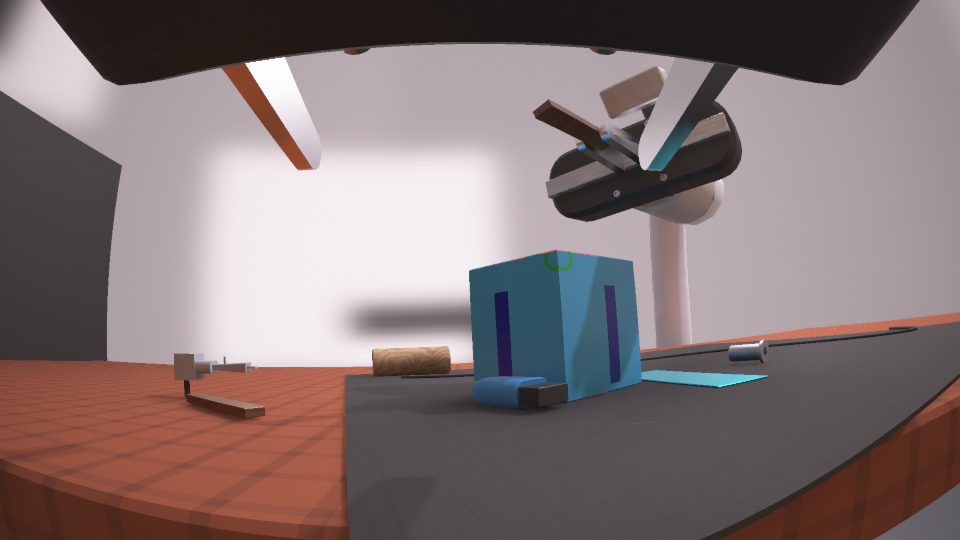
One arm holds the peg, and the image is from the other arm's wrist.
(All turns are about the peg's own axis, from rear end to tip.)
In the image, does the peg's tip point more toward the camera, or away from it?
toward
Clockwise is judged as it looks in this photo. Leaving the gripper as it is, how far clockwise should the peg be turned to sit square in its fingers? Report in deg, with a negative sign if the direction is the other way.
12
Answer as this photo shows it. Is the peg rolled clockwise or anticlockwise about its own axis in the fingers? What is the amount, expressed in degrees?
12° anticlockwise
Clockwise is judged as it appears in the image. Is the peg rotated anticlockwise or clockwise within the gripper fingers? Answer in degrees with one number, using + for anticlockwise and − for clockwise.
12
